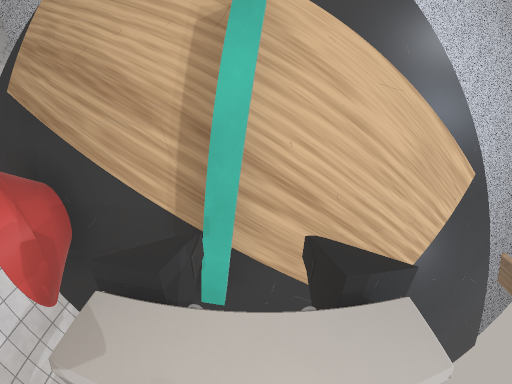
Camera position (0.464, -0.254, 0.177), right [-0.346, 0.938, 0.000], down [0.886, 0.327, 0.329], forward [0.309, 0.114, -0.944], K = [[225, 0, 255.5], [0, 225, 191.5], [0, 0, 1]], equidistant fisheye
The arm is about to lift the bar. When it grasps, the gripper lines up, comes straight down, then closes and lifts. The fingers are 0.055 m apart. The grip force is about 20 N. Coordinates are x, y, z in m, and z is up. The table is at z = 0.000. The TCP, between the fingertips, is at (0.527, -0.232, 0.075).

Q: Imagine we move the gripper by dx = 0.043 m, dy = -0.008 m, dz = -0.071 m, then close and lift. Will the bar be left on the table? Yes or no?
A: No

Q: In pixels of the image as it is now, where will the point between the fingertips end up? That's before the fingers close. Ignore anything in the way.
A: (229, 237)

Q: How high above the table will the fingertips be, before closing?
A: 0.003 m

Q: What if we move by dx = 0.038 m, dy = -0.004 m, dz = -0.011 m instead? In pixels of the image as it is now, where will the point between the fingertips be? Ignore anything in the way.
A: (227, 279)

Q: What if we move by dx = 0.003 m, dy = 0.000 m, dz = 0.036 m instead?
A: (249, 298)

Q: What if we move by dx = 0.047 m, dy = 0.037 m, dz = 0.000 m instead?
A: (280, 313)

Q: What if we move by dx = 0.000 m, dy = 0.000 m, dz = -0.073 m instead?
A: (254, 198)

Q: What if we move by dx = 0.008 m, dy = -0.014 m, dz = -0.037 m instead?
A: (231, 220)

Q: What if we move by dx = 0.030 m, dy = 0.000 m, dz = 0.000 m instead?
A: (236, 284)
